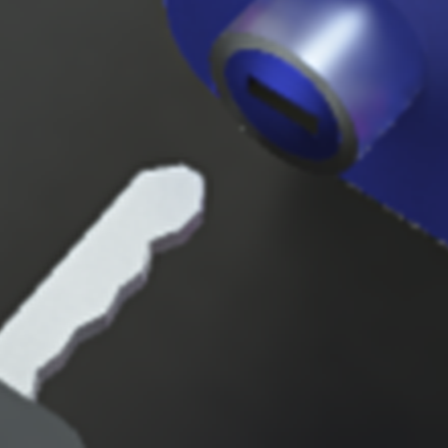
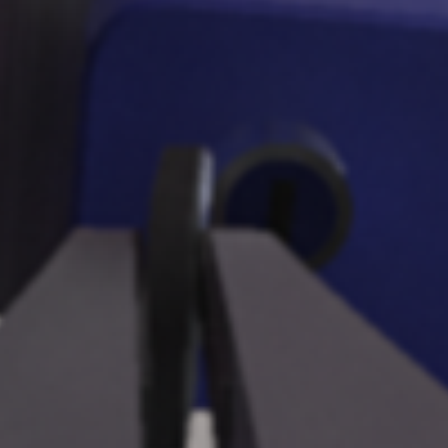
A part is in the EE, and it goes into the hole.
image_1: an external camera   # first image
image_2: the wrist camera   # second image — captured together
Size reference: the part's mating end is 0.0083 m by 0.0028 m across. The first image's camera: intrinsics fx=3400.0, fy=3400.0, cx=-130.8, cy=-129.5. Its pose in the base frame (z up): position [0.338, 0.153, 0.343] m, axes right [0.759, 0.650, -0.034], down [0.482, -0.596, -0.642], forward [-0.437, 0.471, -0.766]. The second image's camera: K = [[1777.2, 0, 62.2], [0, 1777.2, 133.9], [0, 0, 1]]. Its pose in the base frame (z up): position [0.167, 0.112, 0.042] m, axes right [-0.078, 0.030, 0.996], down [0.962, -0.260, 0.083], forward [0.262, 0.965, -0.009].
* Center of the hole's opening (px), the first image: (282, 104)
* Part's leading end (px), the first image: (193, 179)
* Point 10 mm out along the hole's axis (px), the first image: (222, 168)
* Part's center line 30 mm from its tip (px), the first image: (8, 389)
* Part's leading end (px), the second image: (197, 175)
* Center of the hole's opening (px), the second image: (280, 212)
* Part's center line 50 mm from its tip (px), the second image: (170, 321)
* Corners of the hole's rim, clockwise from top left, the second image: (271, 178), (297, 180), (289, 246), (263, 244)
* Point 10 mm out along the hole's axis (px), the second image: (287, 238)
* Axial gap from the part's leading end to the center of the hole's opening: 6 mm
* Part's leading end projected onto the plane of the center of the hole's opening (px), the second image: (195, 160)
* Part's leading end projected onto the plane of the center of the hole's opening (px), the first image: (230, 140)

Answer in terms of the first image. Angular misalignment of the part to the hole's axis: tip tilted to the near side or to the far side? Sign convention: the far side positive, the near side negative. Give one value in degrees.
-5

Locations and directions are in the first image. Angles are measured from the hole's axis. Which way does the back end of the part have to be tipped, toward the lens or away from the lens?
Toward the lens

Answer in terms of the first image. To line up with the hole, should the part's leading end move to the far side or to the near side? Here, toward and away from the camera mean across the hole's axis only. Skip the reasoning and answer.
Near side

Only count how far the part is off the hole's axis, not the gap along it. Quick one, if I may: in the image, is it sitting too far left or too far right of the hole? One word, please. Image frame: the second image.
left

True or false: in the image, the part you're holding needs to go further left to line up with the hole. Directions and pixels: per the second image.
False

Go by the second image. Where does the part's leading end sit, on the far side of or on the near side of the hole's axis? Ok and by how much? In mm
Near side, 9 mm
